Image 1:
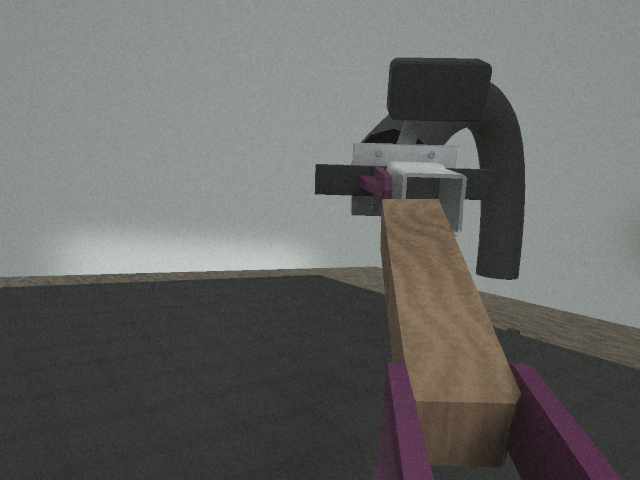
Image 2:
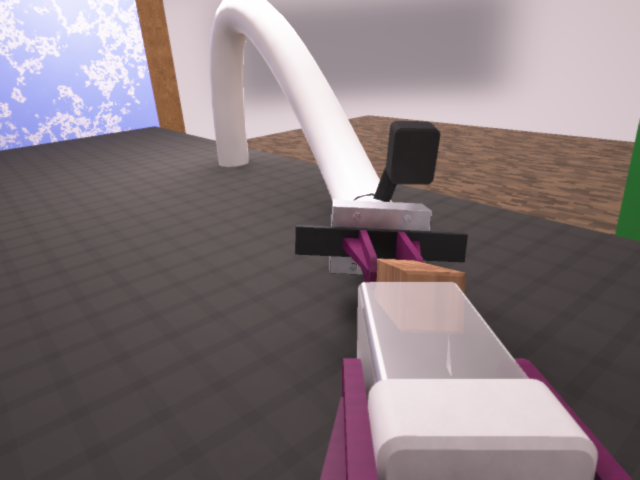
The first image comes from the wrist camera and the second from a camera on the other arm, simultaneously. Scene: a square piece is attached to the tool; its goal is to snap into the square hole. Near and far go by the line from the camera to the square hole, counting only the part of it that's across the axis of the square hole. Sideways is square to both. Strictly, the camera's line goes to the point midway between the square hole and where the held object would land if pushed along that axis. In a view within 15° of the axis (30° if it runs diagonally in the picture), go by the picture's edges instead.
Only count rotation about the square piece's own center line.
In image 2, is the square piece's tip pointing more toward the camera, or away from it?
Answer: toward
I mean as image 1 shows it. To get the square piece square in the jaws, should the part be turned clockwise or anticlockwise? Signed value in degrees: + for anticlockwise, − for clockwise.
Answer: 0
